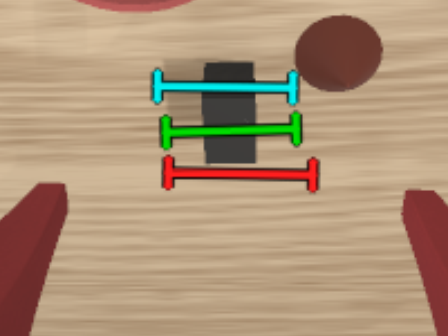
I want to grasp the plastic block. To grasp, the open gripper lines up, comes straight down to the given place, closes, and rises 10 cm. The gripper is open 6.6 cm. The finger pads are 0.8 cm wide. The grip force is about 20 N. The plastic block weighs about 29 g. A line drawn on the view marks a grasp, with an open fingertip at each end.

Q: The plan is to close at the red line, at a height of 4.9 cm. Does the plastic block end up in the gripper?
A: No.
